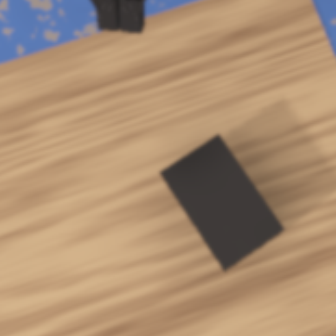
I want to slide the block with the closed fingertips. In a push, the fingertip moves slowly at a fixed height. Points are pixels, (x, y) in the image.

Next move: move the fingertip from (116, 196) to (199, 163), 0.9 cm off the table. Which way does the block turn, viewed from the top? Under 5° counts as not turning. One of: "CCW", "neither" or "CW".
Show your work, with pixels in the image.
In the image, it goes mostly right.
The center of mass is at (221, 204).
The push's line passes above the center of mass.
Pushing right, above the center of mass, turns it clockwise.
Answer: CW
